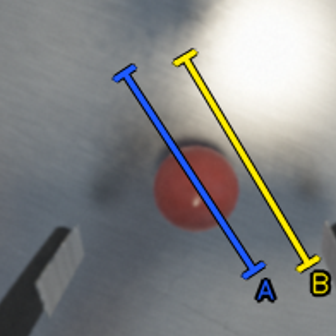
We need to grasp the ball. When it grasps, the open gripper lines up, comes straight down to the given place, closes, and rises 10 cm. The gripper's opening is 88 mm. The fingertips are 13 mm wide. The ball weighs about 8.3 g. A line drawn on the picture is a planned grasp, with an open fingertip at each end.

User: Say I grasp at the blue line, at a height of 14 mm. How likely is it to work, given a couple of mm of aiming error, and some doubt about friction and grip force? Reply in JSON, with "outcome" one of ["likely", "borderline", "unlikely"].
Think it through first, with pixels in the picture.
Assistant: Open fingertips: (124, 73) and (253, 270)
Way in: clear.
The fingers overlap it by 16 mm from their tips.
Width at the pads: 29 mm
Once gripped, the pads press on it head-on.
Weight: about 8.3 g
Center of mass: (196, 189), 1 mm horizontally from the middle of where it's gripped
The pads can hold that.
Answer: {"outcome": "likely"}
